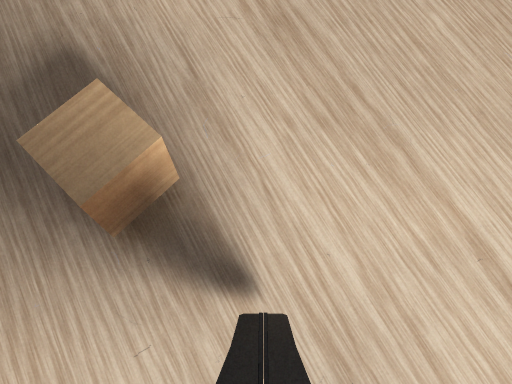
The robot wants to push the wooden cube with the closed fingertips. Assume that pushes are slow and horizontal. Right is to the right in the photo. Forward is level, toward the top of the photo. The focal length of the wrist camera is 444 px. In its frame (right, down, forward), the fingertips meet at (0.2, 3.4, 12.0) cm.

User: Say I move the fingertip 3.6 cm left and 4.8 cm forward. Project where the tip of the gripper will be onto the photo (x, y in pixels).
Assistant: (147, 160)

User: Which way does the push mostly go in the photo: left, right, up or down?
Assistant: up

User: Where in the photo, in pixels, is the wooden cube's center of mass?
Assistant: (105, 161)

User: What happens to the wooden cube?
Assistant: It slides, and turns counterclockwise by about 25° (seen from above).

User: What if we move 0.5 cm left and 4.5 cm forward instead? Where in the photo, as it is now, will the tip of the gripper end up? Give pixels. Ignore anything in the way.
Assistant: (246, 167)
